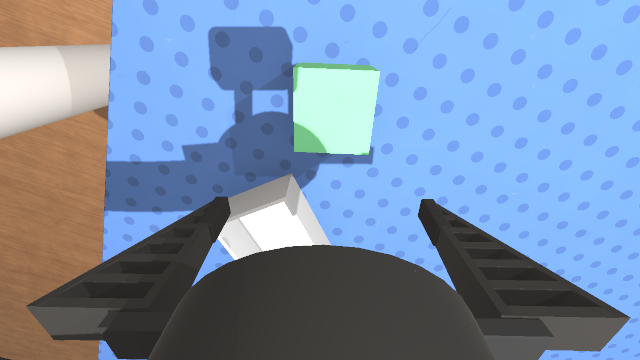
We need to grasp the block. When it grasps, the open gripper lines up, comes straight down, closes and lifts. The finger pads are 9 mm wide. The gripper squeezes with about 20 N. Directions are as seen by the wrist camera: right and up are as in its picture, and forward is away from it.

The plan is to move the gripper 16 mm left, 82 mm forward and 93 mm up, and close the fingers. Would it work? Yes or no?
No

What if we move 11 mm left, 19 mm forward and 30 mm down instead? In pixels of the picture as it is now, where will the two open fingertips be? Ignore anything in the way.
[222, 250] and [389, 253]

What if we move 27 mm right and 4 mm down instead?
[279, 213] and [469, 215]

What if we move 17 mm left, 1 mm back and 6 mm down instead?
[197, 216] and [387, 218]

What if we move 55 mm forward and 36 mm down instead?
[255, 246] and [390, 248]
